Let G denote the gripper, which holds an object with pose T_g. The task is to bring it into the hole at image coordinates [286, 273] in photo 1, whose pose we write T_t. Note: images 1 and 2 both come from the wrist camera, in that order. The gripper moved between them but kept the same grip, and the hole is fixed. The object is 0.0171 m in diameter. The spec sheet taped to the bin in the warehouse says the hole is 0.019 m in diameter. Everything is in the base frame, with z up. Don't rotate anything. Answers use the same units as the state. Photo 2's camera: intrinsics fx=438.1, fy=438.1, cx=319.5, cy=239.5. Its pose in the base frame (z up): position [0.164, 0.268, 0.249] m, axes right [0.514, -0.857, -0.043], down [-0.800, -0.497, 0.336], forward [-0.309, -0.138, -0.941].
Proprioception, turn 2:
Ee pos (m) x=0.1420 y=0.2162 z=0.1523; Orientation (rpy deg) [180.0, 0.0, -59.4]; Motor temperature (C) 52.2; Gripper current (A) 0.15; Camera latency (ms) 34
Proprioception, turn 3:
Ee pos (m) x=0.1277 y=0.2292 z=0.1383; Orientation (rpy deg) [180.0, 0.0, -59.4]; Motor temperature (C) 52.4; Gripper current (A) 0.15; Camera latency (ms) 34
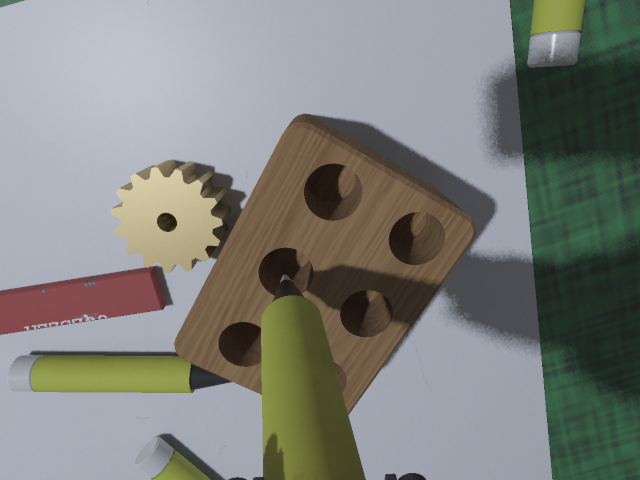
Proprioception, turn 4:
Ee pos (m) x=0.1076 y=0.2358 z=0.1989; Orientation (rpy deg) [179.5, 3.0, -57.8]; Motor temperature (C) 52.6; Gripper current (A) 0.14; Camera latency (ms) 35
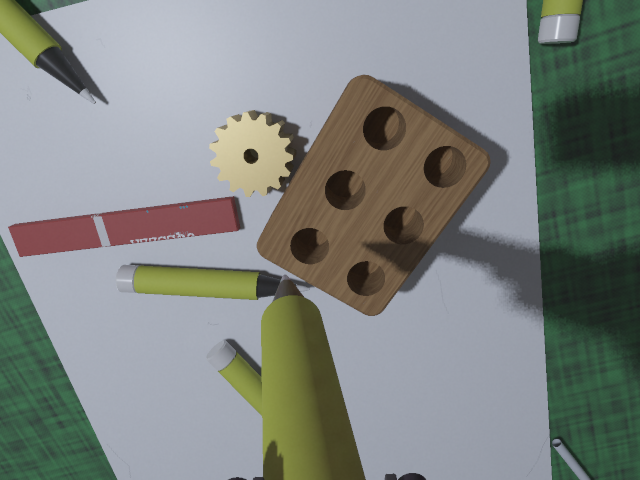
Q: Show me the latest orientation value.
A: [179.5, 3.0, -57.8]

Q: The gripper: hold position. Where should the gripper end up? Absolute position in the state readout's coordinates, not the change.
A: x=0.1076 y=0.2358 z=0.1989

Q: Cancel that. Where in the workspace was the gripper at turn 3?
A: x=0.1277 y=0.2292 z=0.1383
